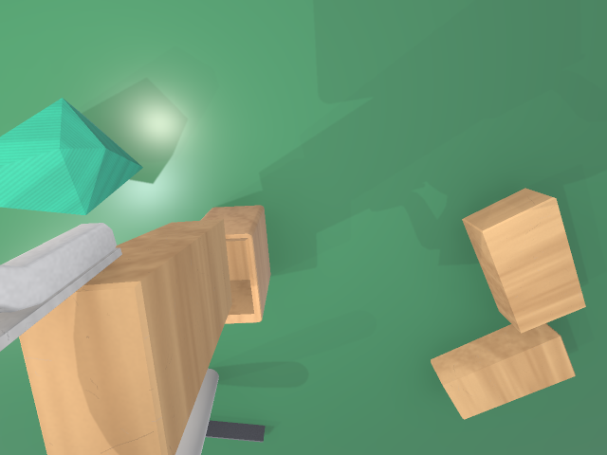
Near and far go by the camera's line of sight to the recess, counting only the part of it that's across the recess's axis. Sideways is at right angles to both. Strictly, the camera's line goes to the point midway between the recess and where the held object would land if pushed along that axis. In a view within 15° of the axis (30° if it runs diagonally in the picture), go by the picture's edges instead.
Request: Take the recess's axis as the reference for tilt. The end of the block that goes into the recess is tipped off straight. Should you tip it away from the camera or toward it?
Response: toward

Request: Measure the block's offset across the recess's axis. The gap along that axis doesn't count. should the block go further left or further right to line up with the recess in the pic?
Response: further right

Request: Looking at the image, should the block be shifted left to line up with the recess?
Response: No

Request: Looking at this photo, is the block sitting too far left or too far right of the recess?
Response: It's sitting too far left.

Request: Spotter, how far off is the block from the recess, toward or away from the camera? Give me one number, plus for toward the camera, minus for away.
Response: +7.7 mm

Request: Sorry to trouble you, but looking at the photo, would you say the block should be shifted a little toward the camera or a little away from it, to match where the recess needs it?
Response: away
